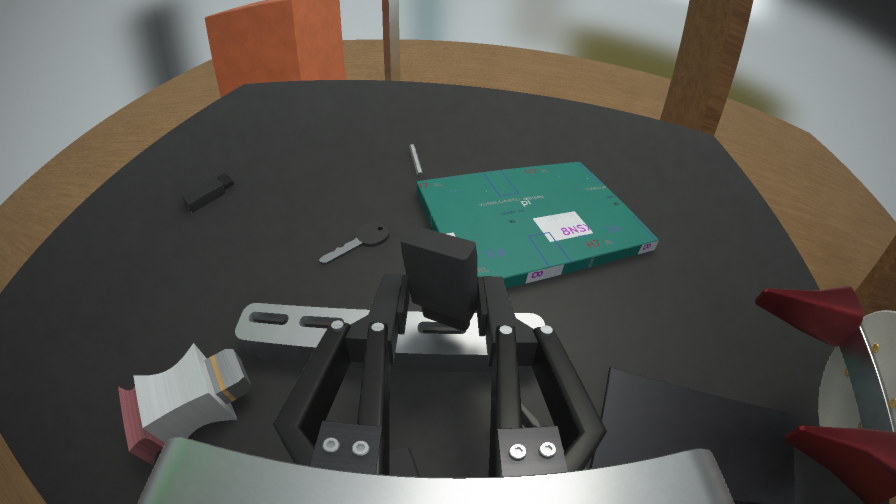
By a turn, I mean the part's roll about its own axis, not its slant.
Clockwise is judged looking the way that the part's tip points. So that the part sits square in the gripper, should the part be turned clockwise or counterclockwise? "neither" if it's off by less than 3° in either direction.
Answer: Counterclockwise
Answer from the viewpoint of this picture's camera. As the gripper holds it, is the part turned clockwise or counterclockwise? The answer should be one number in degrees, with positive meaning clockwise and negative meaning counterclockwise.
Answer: +26
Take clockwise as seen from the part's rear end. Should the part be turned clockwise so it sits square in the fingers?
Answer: No
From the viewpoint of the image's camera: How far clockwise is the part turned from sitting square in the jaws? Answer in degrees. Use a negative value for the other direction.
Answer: +26
